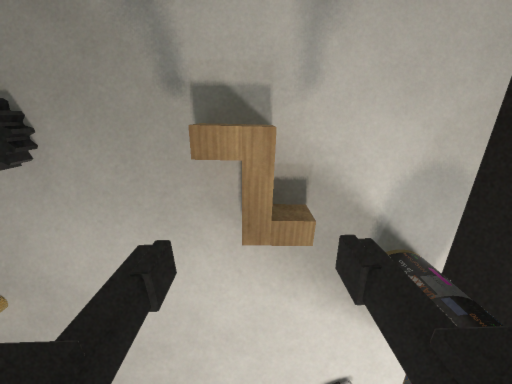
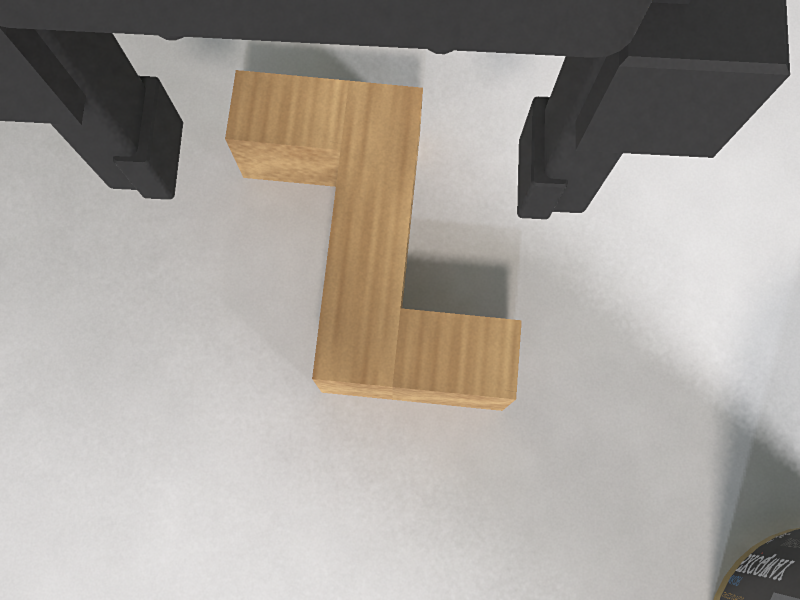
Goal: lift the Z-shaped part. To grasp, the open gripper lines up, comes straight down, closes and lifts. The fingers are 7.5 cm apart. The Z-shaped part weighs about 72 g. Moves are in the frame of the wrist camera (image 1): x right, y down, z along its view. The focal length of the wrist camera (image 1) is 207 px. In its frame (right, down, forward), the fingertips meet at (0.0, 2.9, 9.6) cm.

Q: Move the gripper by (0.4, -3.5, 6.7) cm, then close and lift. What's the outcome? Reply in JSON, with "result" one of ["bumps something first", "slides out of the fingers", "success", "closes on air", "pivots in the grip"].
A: {"result": "success"}

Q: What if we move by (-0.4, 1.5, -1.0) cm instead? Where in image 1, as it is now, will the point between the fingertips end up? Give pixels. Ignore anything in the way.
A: (245, 297)

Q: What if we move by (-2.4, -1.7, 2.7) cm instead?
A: (215, 211)
